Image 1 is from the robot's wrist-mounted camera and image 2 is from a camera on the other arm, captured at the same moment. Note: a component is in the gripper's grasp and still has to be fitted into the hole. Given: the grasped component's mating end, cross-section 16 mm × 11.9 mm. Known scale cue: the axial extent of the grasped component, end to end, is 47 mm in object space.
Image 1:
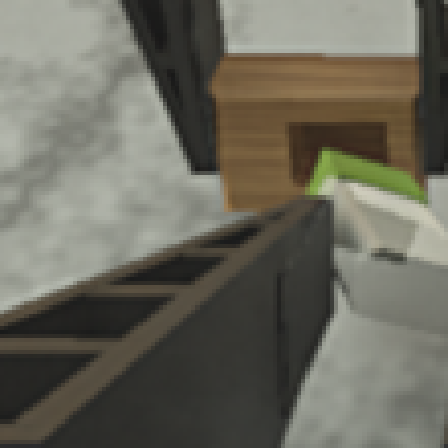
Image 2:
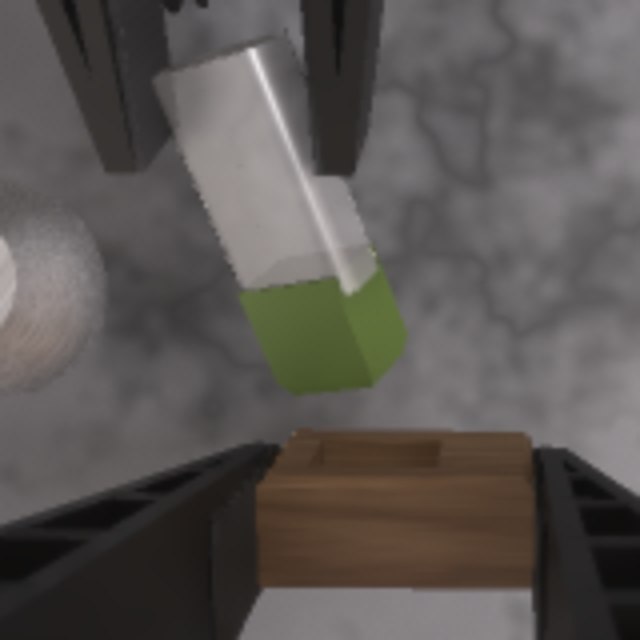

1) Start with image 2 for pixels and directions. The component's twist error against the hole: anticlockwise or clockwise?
The twist error is clockwise.
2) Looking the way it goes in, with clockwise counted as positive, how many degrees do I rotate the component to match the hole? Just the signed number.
-24.1
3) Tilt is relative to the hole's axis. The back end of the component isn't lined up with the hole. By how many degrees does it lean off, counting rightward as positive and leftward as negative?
-19.7°
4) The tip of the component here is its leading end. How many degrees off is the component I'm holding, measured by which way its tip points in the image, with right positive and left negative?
19.7°
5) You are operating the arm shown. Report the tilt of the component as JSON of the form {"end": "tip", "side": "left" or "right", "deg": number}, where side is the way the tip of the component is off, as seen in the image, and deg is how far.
{"end": "tip", "side": "right", "deg": 19.7}
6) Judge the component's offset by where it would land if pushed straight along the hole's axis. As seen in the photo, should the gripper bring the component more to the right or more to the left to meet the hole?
It should bring it more to the right.
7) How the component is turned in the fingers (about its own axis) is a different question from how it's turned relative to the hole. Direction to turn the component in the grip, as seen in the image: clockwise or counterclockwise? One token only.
counterclockwise
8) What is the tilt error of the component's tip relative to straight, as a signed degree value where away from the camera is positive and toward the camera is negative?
+10.0°
